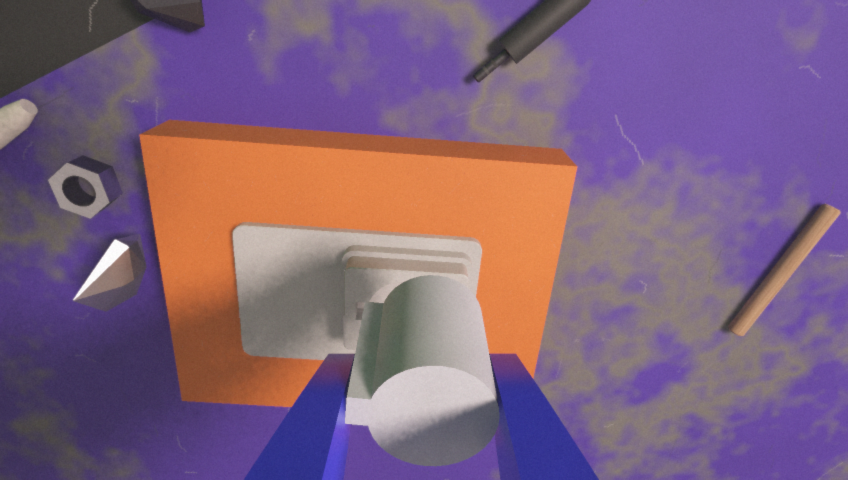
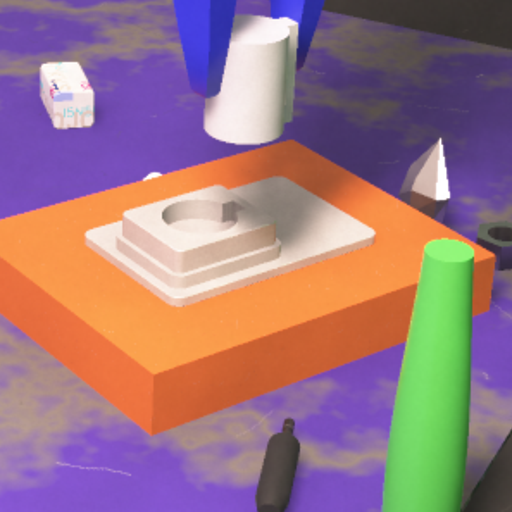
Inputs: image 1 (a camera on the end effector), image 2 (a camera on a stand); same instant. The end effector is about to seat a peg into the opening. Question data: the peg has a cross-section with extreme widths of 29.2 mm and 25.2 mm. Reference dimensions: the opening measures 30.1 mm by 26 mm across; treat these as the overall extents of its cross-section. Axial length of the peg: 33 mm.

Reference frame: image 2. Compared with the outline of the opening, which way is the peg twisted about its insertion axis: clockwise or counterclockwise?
It's twisted clockwise.
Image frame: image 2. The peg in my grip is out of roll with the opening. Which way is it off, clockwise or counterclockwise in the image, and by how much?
Clockwise, by 3°.
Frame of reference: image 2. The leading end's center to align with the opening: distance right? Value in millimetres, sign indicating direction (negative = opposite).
-12.8
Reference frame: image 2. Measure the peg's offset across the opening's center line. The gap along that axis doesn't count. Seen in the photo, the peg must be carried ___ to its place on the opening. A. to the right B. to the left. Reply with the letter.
B
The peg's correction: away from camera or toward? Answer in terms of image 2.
Away from the camera.
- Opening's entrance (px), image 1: (404,313)
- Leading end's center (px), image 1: (431,319)
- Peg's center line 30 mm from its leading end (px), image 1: (432,406)
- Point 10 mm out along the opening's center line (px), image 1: (403,330)
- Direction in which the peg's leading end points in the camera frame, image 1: [0.00, -0.43, 0.90]
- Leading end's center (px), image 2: (243,127)
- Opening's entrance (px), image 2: (199,216)
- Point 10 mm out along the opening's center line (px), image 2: (201,190)
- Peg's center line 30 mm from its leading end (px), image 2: (248,39)
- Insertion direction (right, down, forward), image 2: [-0.05, 0.90, 0.43]
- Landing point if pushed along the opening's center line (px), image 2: (236,255)
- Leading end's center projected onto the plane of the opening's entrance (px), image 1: (429,240)
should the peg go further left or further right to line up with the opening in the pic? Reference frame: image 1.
further left
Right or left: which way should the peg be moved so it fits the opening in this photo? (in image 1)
left
